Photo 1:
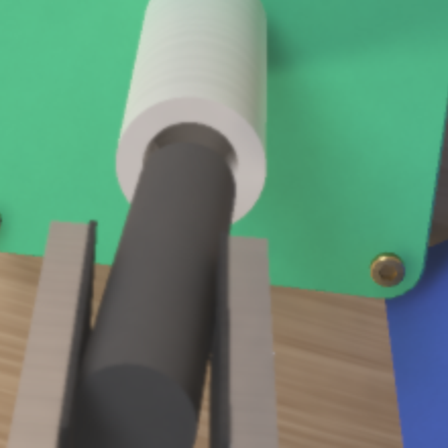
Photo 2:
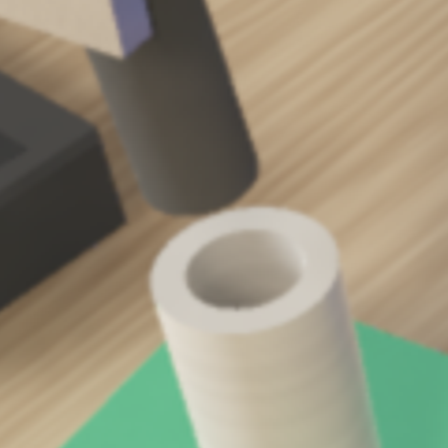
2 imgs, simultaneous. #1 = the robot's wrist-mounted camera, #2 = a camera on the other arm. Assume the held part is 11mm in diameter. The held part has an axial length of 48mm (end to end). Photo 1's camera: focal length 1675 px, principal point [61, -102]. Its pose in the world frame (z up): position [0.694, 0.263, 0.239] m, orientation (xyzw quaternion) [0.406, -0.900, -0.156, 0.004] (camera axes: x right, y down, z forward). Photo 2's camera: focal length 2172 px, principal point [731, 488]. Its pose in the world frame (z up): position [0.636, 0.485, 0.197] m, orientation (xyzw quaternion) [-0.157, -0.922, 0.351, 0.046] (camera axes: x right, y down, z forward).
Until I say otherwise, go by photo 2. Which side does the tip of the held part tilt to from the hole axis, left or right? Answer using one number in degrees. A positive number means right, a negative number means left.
3.6
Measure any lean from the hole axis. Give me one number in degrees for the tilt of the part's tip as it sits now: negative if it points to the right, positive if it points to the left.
-3.6°
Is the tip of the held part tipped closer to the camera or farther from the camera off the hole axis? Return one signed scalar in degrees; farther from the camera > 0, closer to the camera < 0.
0.4
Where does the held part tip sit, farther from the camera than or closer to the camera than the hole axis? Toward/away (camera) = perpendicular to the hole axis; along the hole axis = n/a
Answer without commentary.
farther
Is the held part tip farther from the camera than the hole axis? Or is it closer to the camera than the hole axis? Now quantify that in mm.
2 mm farther
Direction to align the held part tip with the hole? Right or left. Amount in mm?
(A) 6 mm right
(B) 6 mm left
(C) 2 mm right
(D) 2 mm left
C
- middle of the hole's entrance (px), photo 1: [190, 166]
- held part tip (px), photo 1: [187, 188]
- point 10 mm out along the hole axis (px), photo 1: [186, 205]
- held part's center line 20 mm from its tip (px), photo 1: [168, 269]
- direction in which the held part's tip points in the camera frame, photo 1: [0.17, -0.24, 0.96]
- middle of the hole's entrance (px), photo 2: [245, 268]
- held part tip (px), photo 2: [200, 176]
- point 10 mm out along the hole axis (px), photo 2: [224, 188]
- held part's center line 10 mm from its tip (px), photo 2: [169, 91]
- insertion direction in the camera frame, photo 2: [0.02, 0.66, 0.75]
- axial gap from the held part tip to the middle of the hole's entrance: 11 mm
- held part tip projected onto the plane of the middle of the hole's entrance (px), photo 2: [224, 261]
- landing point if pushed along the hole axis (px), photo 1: [191, 147]
